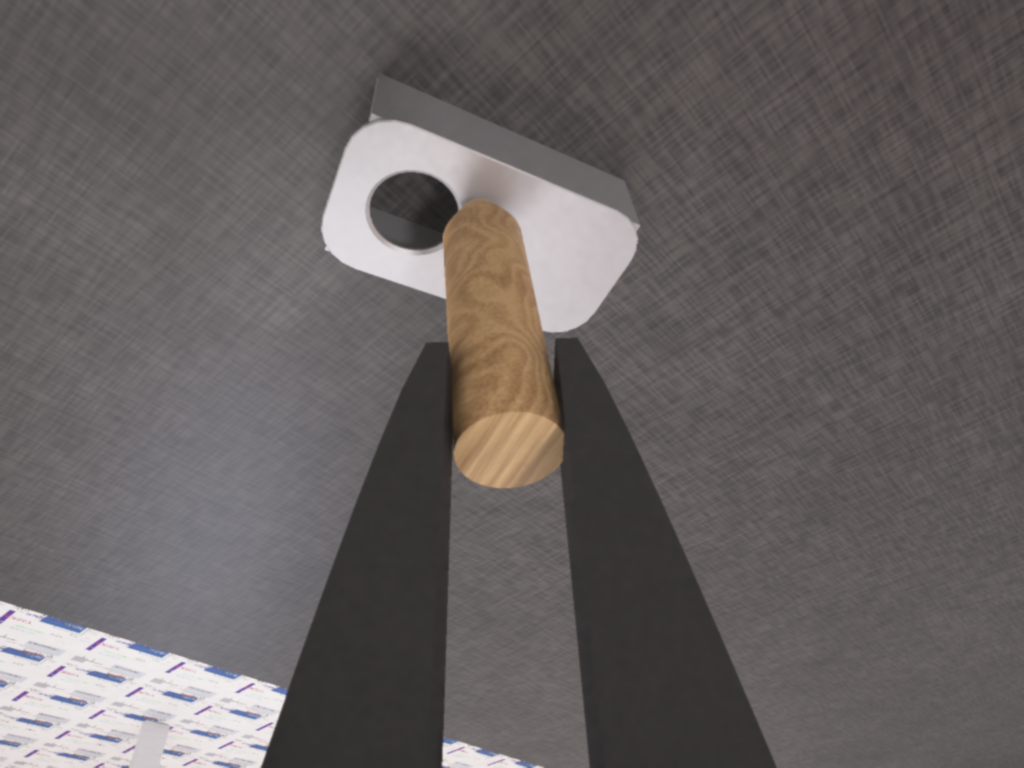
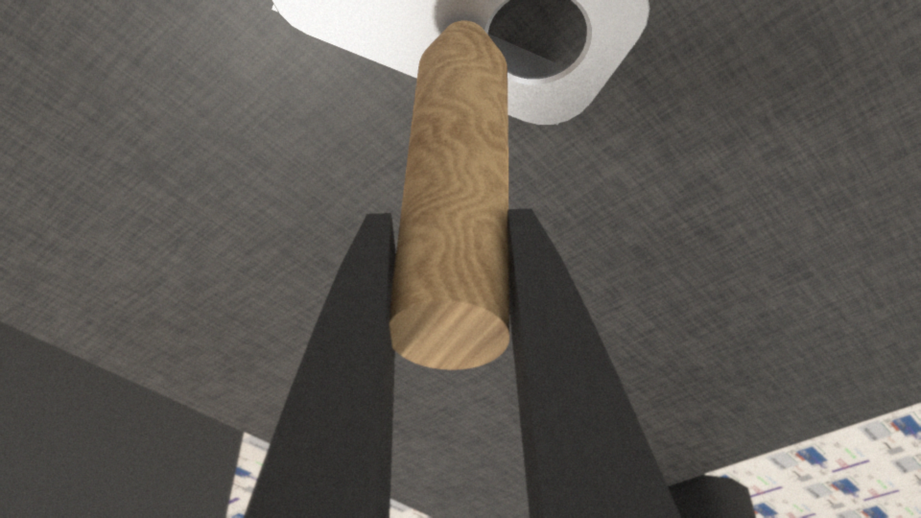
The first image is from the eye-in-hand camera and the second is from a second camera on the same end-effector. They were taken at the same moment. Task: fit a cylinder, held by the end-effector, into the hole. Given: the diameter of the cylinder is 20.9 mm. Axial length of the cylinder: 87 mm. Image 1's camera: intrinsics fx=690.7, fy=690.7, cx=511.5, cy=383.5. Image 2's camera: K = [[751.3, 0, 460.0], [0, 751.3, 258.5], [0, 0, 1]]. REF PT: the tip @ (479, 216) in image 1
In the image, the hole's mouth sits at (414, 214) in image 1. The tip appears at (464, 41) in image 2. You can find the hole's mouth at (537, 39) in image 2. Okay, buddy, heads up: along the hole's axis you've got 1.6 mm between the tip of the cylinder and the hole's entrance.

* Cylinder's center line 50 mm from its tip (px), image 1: (494, 329)
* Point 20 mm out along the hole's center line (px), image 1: (411, 256)
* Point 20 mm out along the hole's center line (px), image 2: (543, 87)
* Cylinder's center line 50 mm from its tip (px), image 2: (456, 185)
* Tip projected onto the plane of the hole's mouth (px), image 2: (464, 37)
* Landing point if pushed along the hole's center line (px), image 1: (479, 213)

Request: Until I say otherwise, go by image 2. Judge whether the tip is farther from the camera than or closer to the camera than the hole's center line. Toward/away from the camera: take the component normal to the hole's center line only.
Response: Closer

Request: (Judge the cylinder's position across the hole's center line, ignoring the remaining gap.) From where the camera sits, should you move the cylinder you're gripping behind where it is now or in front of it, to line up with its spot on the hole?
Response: Behind

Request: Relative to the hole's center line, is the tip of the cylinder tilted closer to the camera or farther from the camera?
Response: Closer

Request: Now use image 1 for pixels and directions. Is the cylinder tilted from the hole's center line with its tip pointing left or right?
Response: Left

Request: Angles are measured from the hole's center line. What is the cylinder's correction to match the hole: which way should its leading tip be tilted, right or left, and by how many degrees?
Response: Right, 2.0 degrees
